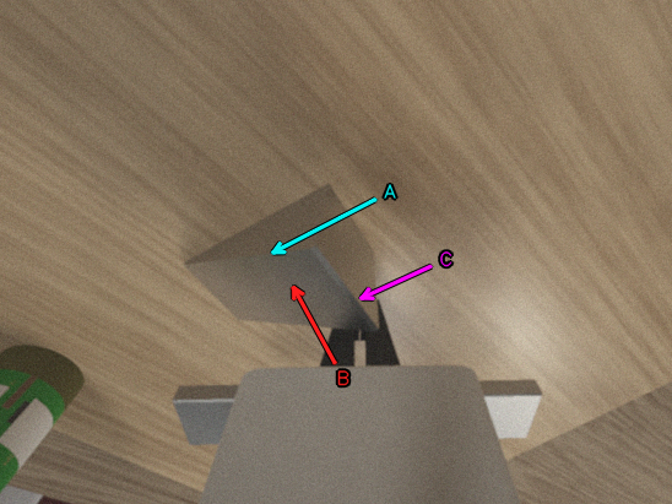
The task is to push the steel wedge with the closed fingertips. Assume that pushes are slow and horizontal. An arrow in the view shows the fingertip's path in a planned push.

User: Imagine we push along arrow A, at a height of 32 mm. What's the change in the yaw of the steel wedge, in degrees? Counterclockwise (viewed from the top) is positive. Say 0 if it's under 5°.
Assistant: 34
